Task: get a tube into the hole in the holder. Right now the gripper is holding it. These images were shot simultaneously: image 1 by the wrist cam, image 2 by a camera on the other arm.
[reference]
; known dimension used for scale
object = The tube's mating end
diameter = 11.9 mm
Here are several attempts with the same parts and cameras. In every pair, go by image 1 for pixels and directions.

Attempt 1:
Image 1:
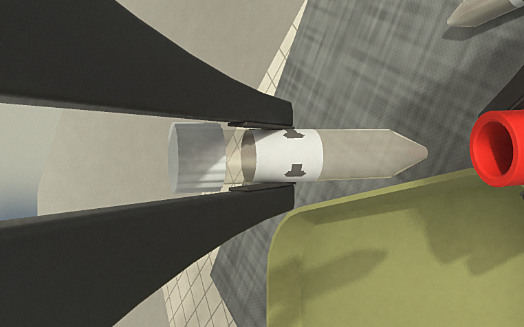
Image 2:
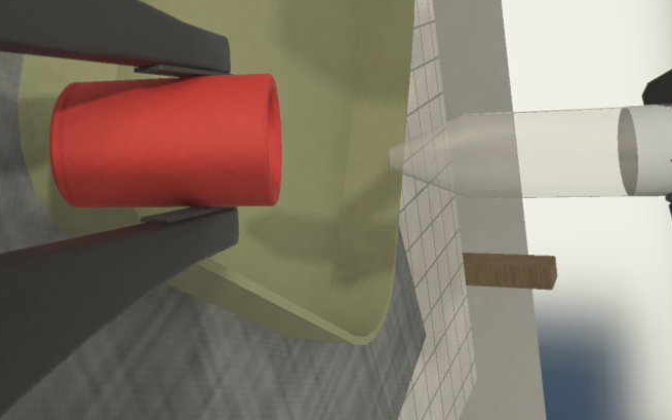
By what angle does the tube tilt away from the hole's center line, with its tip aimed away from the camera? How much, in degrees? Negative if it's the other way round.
5

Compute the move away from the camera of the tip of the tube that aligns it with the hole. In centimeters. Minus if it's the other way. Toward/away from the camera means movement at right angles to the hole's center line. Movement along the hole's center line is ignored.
-0.54
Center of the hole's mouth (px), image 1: [492, 149]
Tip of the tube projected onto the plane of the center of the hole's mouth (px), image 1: [478, 149]

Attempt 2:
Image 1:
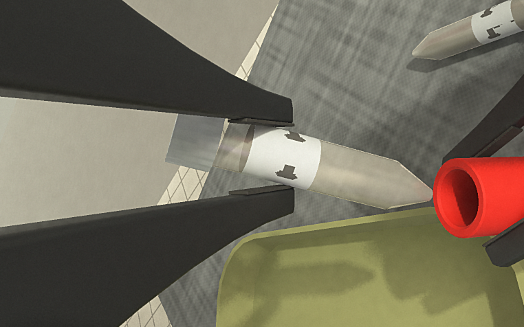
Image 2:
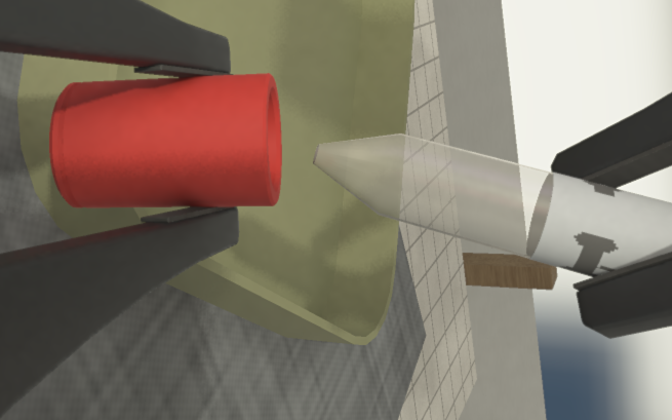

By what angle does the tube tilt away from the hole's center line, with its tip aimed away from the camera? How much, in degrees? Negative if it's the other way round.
-5

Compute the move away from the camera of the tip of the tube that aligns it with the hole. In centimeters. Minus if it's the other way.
-0.27
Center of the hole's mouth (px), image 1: [456, 198]
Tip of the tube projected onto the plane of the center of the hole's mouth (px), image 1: [448, 194]

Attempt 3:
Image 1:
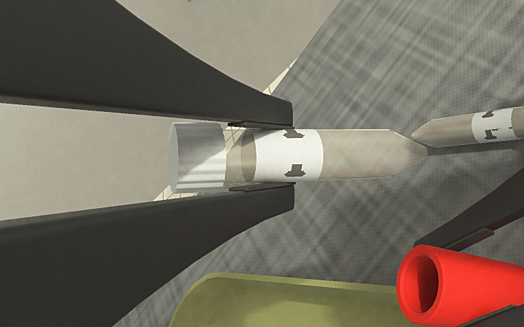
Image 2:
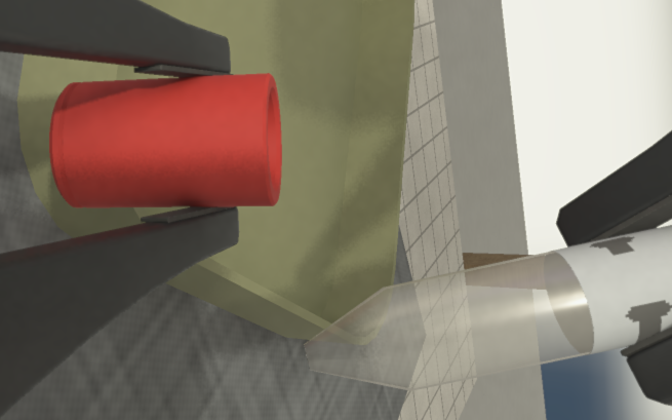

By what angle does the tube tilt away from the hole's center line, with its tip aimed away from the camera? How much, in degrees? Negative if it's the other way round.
0

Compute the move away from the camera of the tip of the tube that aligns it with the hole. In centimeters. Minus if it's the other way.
-0.11
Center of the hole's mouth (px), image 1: [418, 283]
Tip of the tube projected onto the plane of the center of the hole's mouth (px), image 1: [441, 157]

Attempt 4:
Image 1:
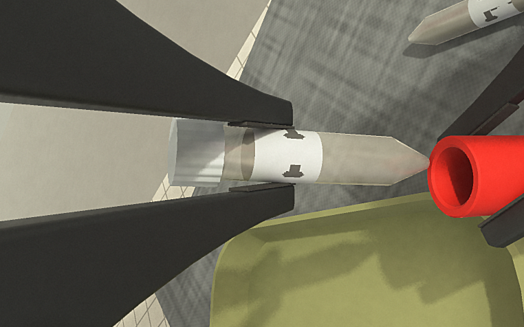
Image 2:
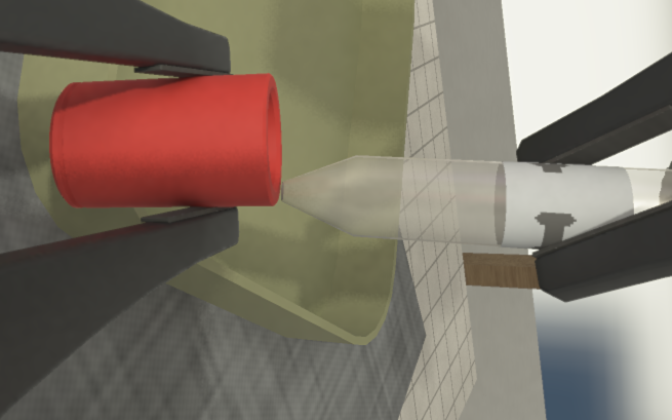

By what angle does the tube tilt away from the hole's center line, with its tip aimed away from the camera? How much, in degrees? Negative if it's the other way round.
-1

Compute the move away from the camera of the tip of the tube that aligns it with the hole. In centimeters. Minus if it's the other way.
-0.89
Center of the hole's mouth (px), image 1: [451, 176]
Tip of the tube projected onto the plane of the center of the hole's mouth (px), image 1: [427, 162]

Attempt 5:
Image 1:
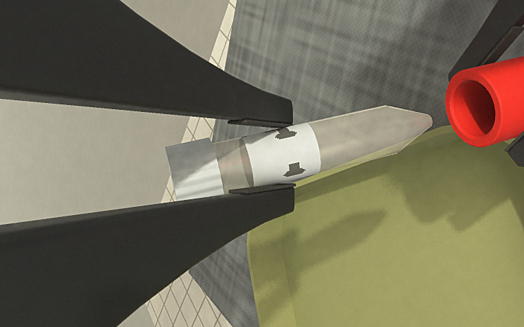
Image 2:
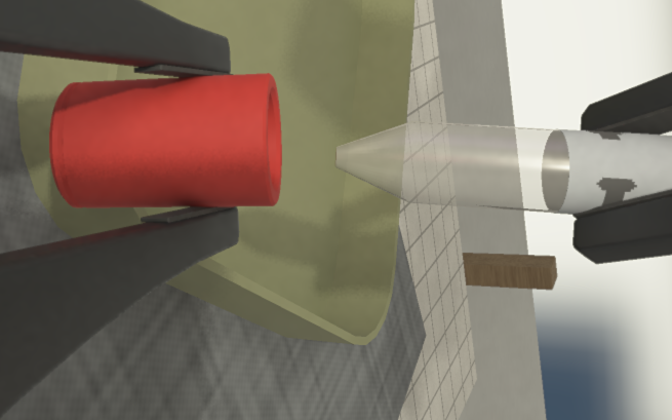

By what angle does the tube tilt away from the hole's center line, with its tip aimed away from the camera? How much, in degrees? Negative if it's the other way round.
-7

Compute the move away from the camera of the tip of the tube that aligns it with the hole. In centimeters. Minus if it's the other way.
-0.56
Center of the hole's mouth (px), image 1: [471, 109]
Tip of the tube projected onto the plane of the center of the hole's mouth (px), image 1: [456, 113]
